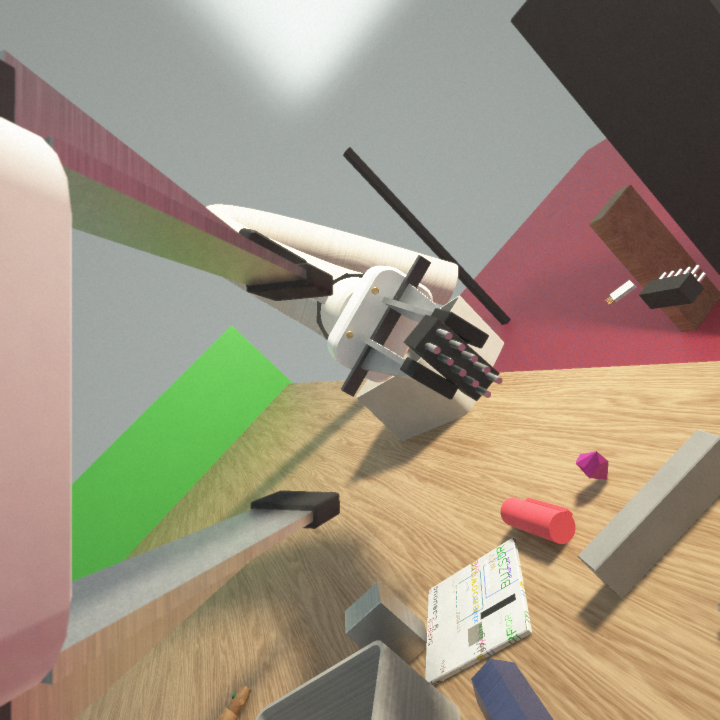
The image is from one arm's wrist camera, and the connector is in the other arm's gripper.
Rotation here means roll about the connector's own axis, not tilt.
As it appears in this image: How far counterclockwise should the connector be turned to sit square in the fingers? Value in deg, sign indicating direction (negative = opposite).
10
